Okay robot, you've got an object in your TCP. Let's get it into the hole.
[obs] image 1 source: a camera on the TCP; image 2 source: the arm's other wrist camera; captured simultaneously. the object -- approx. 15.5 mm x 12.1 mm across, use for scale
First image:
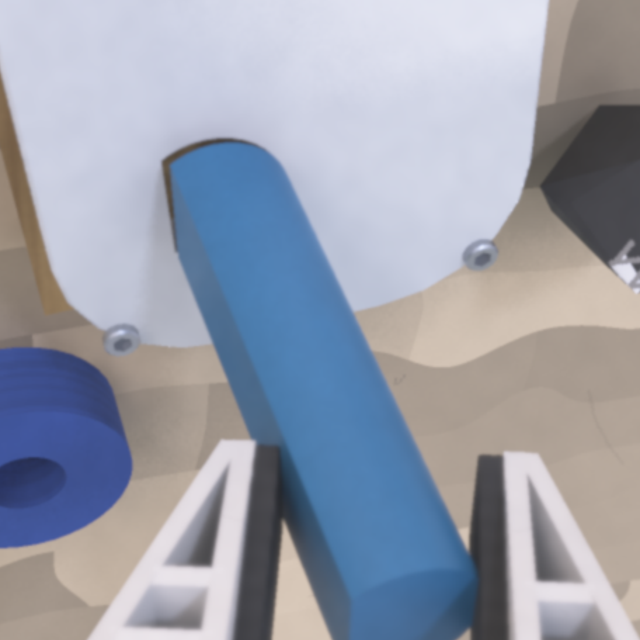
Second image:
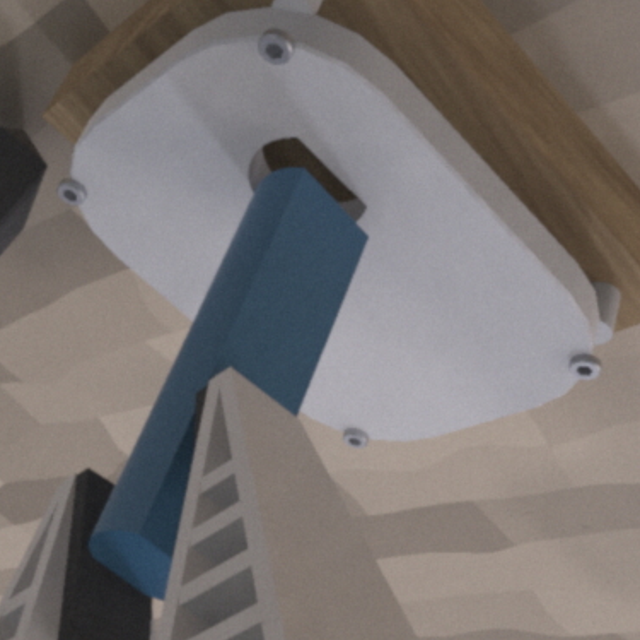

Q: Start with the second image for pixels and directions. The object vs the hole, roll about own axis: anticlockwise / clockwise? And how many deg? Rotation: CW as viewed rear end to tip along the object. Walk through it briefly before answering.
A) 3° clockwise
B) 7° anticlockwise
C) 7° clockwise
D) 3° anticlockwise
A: Across its tip, its midline runs from (271, 172) to (350, 253)
Matched to the hole, that would run from (269, 173) to (352, 252)
So it's rolled about 3° clockwise
Answer: A

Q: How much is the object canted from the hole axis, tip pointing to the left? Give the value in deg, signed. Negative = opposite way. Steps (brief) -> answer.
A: Tip at (312, 214)
50 mm back along its center line: (164, 552)
If it were straight, that would be at (174, 549)
The difference has a component of 8.3 px to the left
At about 9.51 px/mm, that's 8.3 / 9.51 = 0.9 mm
Its rear end leans asin(0.9 / 50) = 1° that way, so its tip points to the right
Answer: -1

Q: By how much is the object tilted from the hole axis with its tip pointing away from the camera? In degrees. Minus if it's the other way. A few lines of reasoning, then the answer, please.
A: Tip at (312, 214)
50 mm back along its center line: (164, 552)
If it were straight, that would be at (174, 549)
The difference has a component of 7.3 px further from the camera
At about 4.05 px/mm, that's 7.3 / 4.05 = 1.8 mm
Its rear end leans asin(1.8 / 50) = 2° that way, so its tip points nearer to the camera
Answer: -2

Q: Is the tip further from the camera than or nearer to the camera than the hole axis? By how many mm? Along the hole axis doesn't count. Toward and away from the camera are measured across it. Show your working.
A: The second image: tip at (312, 214), hole at (307, 186)
The first image: tip at (216, 204), hole at (211, 198)
Let g be the gap along the axis, d the offset away from the second image's camera, and s the offset to the right in the second image
s ≈ 1.8 mm
In the second image it looks 2.9 mm out along the axis: 0.72 g + 0.69 d - 0.01 s = 2.9
In the first image it looks 0.3 mm across the axis (right is positive): 0.94 d - 0.34 s = 0.3
Solving: g = 3.1 mm, d = 1.0 mm
Answer: further, 1.0 mm
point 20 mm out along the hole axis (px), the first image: (263, 339)
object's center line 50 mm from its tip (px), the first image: (390, 604)
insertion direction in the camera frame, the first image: [-0.31, -0.78, 0.54]
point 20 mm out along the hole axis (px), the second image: (258, 304)
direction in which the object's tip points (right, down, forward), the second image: [0.36, -0.81, 0.46]
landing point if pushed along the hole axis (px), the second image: (318, 197)
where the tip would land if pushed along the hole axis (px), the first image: (209, 183)
